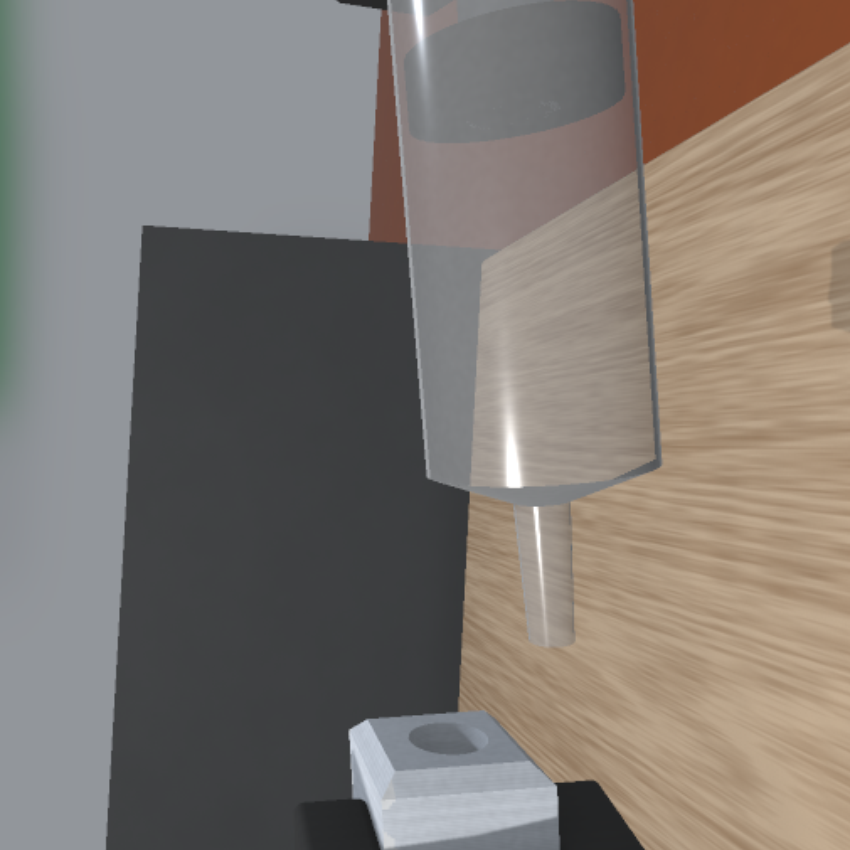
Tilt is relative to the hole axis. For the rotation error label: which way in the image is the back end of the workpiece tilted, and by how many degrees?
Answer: Left, 2°

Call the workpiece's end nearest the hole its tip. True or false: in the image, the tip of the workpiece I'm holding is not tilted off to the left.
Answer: True

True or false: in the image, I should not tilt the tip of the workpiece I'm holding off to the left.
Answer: False

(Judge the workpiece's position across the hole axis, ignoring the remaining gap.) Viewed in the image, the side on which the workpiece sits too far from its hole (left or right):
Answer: Right

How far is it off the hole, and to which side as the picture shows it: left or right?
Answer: 9.8 mm to the right

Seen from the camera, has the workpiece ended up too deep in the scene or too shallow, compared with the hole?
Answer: Too shallow

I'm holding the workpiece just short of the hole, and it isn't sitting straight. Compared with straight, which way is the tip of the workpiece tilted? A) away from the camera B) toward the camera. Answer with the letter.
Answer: A

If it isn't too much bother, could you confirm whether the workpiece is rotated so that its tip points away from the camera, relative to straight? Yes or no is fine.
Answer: Yes
